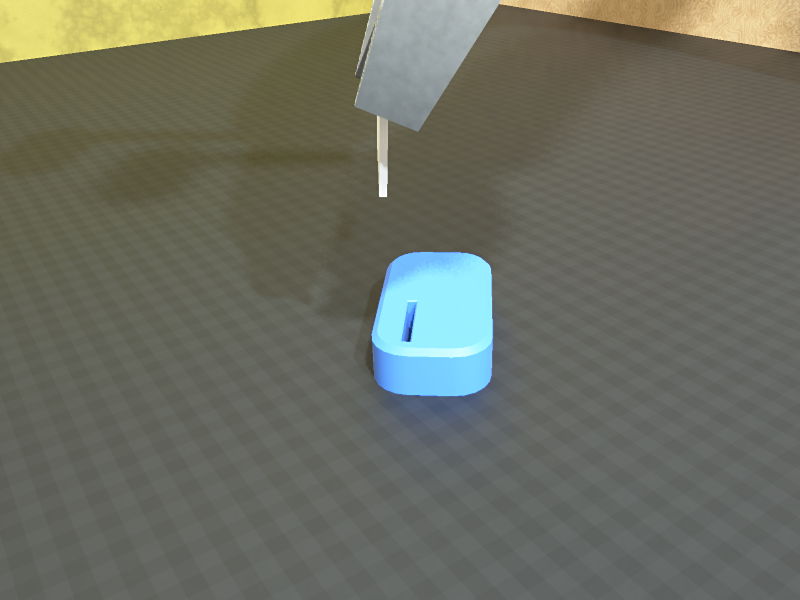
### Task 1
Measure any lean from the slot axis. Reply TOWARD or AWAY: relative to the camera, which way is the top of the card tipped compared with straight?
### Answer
TOWARD

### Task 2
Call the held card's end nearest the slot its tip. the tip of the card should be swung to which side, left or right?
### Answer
right

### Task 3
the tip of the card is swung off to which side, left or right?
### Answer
left

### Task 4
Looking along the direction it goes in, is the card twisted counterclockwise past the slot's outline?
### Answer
Yes.

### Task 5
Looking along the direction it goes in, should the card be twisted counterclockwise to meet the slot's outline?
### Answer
No.

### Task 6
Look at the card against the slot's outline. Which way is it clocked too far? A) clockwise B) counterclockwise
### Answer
B

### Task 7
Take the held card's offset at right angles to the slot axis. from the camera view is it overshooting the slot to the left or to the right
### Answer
to the left

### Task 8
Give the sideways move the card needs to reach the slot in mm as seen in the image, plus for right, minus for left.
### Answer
+6.3 mm
